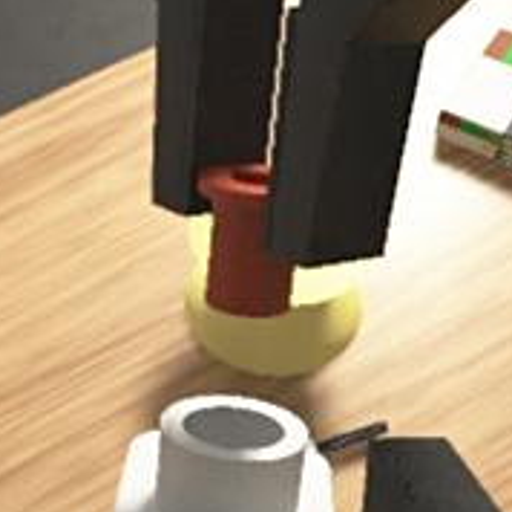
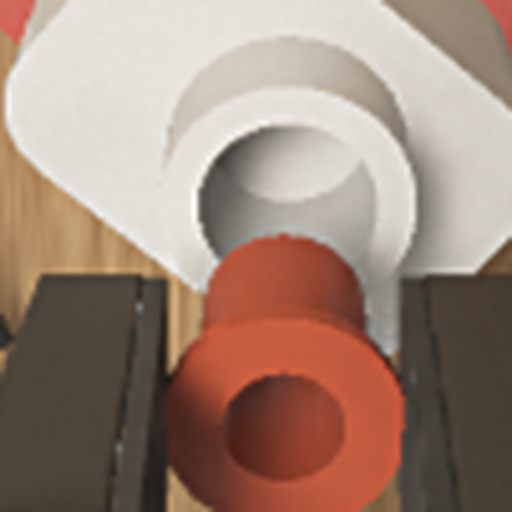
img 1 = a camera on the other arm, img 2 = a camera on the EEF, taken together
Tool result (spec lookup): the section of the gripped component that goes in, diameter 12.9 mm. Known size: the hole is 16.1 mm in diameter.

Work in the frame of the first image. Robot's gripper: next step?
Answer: It's lined up and straight, so push it straight in.
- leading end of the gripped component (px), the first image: [247, 302]
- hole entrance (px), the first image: [233, 427]
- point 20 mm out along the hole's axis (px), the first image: [247, 304]
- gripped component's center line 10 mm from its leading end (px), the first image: [254, 237]
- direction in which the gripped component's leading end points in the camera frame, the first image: [-0.05, 0.92, 0.38]
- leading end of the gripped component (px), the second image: [284, 308]
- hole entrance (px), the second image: [287, 207]
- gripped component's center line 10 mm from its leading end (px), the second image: [283, 369]
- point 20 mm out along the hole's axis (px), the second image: [287, 311]
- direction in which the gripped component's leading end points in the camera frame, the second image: [0.00, -0.39, 0.92]
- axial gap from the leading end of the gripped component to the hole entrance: 20.1 mm
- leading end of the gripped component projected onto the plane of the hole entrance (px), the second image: [284, 204]
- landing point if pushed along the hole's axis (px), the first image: [234, 425]
